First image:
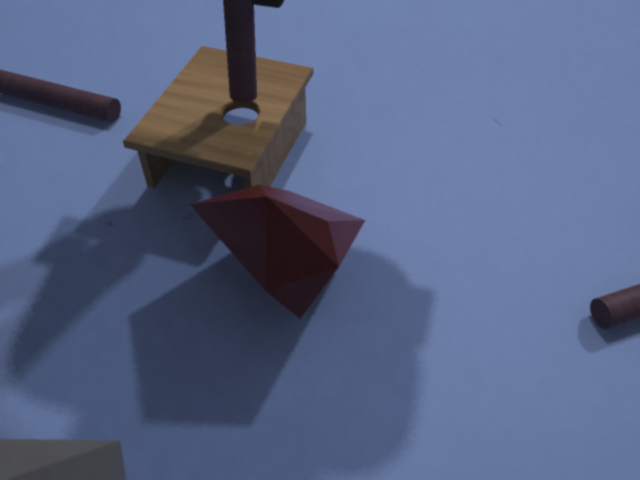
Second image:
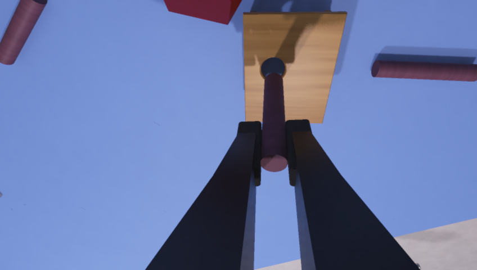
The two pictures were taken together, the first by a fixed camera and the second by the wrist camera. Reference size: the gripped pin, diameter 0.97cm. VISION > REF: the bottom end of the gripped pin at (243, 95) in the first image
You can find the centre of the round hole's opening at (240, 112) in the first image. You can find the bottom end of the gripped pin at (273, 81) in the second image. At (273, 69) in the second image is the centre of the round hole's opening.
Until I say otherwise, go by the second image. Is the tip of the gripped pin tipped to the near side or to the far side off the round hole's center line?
Near side

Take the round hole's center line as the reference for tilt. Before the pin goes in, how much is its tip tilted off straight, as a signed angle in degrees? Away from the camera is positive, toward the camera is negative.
-5°

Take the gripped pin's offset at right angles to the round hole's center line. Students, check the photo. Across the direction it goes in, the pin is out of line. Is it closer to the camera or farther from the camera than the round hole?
Farther

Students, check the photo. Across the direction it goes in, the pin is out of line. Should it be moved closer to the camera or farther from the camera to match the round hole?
Closer

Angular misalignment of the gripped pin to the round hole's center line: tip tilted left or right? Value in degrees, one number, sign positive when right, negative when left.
1

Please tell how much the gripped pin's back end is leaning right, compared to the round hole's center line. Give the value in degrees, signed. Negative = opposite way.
-1
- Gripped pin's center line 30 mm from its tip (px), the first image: (239, 13)
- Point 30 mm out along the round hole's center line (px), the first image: (231, 35)
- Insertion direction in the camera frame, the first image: [0.00, 0.66, 0.75]
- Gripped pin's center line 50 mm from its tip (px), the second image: (273, 152)
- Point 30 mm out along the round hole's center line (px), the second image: (274, 98)
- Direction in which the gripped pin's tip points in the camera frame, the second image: [0.09, -0.69, 0.72]
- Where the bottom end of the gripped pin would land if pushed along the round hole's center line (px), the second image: (273, 78)
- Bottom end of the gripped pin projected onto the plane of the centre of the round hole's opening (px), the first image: (244, 103)
